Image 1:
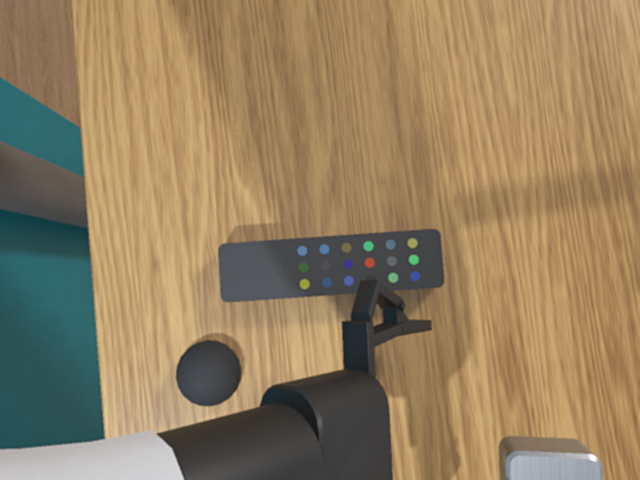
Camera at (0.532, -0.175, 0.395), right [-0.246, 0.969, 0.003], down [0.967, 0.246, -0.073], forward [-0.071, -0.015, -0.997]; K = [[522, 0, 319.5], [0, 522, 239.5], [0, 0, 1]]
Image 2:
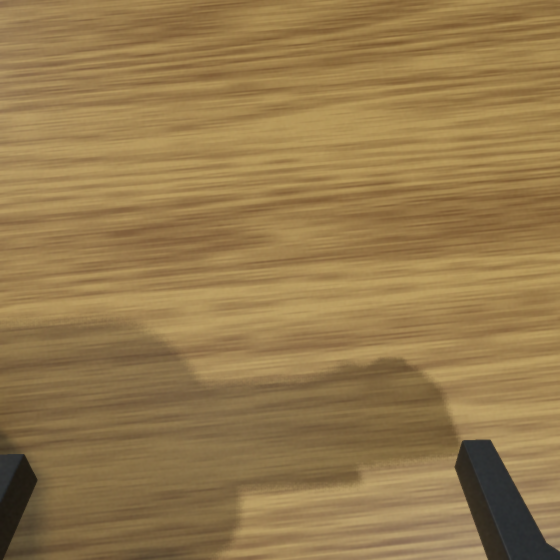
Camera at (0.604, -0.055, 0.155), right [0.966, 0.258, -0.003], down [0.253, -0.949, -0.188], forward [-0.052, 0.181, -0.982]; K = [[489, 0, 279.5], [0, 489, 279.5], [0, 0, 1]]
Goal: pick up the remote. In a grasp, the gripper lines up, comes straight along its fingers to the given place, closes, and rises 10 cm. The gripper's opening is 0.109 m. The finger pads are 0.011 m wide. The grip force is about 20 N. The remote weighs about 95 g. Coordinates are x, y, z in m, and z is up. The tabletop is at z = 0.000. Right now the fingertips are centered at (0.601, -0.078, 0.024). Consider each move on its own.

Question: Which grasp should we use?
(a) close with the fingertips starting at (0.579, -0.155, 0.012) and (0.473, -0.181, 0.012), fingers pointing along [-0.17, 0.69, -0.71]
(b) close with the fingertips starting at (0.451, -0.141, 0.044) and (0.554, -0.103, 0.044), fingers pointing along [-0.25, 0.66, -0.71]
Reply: (a)

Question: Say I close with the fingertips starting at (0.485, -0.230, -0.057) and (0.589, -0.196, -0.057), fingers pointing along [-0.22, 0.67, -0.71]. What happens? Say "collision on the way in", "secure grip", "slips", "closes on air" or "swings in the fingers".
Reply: collision on the way in

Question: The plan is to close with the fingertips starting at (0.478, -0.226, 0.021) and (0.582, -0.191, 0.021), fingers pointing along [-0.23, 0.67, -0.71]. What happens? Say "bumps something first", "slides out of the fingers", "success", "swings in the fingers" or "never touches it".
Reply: slides out of the fingers

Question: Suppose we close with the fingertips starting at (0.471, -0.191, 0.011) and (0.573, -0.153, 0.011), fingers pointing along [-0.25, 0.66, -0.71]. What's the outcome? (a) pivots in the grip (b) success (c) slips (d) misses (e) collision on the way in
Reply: b

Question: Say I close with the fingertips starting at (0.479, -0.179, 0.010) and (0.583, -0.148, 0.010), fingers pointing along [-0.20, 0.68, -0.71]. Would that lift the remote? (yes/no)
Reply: yes

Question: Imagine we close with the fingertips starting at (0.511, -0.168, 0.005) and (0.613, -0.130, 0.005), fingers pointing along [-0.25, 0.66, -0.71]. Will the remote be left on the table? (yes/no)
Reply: yes

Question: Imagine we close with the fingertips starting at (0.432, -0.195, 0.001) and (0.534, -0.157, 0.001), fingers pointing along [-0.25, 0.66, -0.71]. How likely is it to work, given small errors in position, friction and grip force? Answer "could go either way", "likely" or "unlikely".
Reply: unlikely

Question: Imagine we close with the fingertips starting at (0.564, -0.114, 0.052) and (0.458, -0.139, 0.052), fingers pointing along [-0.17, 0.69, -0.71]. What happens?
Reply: The fingers miss it, and close on air.
